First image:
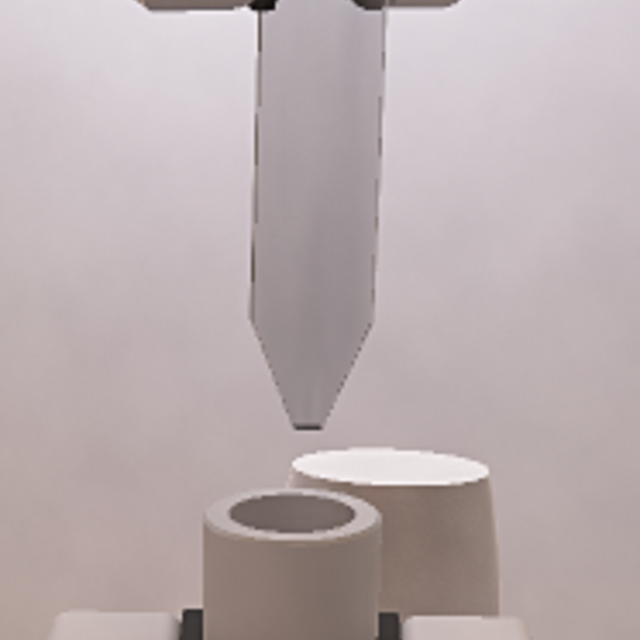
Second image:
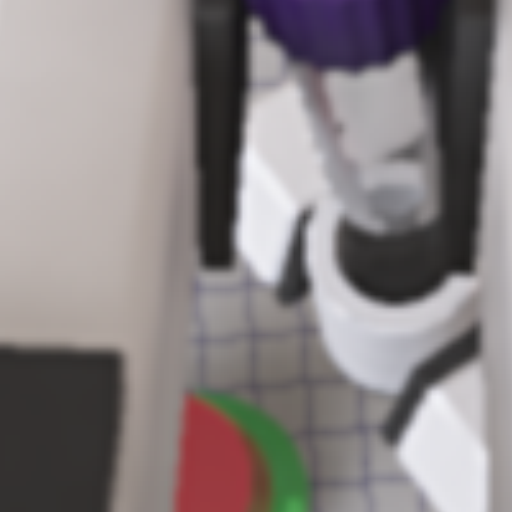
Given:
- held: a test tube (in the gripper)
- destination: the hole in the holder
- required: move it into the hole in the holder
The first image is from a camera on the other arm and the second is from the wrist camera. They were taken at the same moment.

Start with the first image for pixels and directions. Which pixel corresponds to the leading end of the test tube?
(307, 427)
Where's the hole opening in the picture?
(292, 512)
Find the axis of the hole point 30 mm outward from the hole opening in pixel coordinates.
(295, 189)
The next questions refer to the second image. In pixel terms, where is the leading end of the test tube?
(396, 202)
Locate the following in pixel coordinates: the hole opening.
(396, 244)
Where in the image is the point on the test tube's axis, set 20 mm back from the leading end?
(382, 135)
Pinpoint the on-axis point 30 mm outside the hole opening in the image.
(391, 150)
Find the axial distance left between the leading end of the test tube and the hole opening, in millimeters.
8.5
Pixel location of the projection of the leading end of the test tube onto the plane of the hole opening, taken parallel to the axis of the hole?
(397, 226)
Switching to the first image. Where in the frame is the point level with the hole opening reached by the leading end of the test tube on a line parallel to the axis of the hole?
(305, 516)
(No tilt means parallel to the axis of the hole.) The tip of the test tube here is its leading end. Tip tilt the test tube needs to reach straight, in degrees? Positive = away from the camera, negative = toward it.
+2.1°
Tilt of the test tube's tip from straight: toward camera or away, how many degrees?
Toward, 2.1°
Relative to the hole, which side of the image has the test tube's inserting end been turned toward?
Left
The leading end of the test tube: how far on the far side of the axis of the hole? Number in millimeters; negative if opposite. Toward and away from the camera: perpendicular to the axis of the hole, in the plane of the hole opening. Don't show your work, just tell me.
-1.2
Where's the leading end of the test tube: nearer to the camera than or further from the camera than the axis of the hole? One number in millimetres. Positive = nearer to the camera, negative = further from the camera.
+1.2
